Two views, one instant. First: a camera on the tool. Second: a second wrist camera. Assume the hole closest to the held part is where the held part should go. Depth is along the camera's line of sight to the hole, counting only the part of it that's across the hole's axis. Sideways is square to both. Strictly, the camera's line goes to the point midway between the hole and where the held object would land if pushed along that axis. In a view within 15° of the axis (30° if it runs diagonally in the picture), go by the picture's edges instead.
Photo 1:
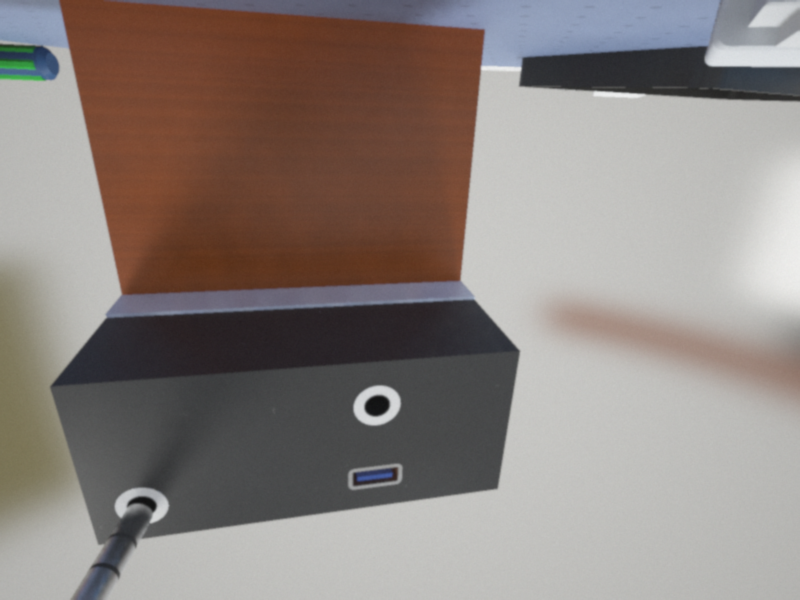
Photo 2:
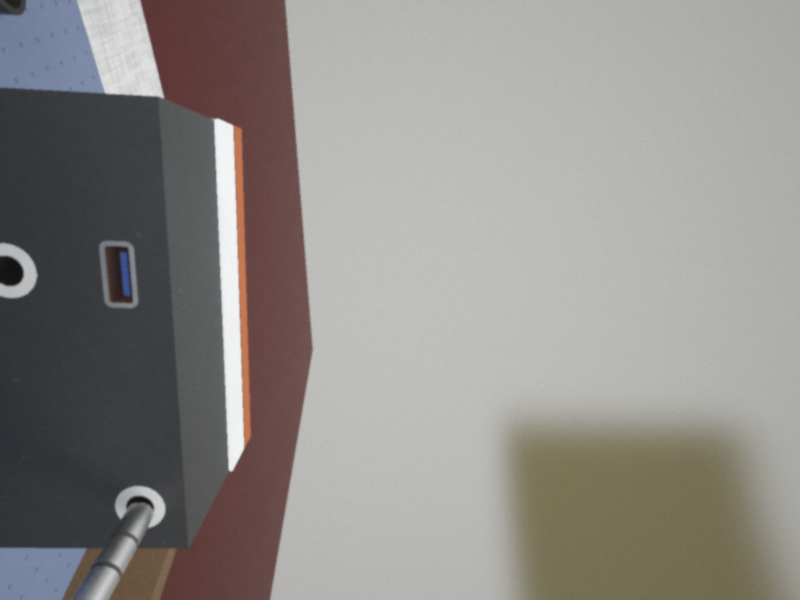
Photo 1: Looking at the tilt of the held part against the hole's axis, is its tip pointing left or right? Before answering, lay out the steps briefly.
Tip at (141, 510)
10 mm back along its center line: (120, 546)
If it were straight, that would be at (128, 545)
The difference has a component of 7.9 px left
At about 4.84 px/mm, that's 7.9 / 4.84 = 1.6 mm
Its back end leans asin(1.6 / 10) = 9° that way, so its tip points right
Answer: right
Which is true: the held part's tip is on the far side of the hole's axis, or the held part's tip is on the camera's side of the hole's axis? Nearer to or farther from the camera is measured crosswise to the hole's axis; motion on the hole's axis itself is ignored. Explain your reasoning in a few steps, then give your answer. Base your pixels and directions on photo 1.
Photo 1: tip at (141, 510), hole at (142, 506)
Photo 2: tip at (142, 509), hole at (140, 507)
Let g be the gap along the axis, d the offset away from photo 1's camera, and s the offset to the right in photo 1
s ≈ 0.2 mm
In photo 1 it looks 0.9 mm out along the axis: 0.73 g + 0.68 d = 0.9
In photo 2 it looks 0.8 mm across the axis (right is positive): 0.98 d - 0.21 s = 0.8
Solving: g = 0.4 mm, d = 0.9 mm
Answer: far side
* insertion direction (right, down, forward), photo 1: [-0.21, -0.40, 0.89]
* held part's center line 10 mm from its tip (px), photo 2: (121, 545)
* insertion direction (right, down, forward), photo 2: [-0.05, -0.23, 0.97]
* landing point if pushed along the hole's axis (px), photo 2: (143, 508)
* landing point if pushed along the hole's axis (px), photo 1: (142, 508)
